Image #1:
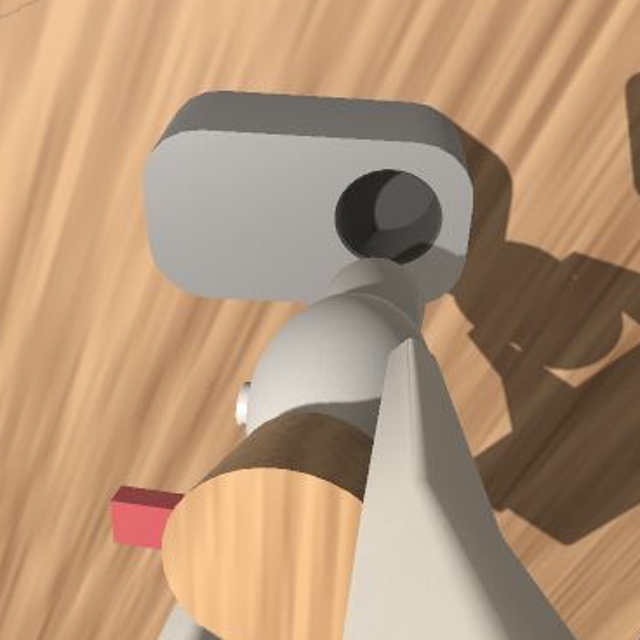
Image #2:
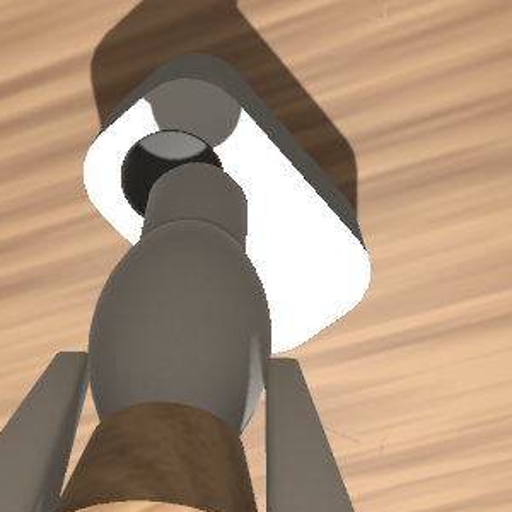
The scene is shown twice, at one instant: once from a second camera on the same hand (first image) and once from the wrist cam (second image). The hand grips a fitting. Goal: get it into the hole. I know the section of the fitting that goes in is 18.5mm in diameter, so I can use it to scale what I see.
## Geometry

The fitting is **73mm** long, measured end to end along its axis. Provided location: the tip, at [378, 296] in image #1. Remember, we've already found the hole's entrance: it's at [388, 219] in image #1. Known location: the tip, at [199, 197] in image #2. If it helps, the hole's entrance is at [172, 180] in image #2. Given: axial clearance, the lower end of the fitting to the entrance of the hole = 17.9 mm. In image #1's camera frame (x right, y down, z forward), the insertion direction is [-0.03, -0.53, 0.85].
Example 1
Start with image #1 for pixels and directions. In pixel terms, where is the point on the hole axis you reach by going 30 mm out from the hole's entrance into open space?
[391, 298]
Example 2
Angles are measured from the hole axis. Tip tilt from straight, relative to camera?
9° away from the camera.
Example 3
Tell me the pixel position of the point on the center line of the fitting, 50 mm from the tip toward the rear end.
[326, 447]
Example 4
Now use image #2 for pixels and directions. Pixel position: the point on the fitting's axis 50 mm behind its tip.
[172, 407]
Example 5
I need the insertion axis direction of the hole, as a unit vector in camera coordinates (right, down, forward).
[0.02, -0.44, 0.90]
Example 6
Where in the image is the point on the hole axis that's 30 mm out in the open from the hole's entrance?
[156, 242]
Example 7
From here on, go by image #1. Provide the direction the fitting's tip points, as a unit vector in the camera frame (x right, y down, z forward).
[0.12, -0.38, 0.92]
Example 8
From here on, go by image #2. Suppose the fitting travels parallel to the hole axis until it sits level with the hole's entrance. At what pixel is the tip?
[204, 164]
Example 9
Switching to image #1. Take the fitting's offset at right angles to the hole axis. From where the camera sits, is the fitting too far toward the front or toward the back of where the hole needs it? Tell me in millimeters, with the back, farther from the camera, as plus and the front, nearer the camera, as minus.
+7.4 mm
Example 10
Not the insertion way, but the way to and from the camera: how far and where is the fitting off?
7.4 mm too far from the camera
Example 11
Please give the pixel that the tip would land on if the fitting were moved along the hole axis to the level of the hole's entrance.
[378, 251]
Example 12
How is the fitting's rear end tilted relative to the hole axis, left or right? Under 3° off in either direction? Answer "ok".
left
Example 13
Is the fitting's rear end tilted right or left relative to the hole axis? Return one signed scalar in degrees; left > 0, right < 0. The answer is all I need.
+8
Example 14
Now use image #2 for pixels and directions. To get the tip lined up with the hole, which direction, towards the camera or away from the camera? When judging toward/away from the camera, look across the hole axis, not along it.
away
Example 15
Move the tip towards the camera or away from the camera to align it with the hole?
away
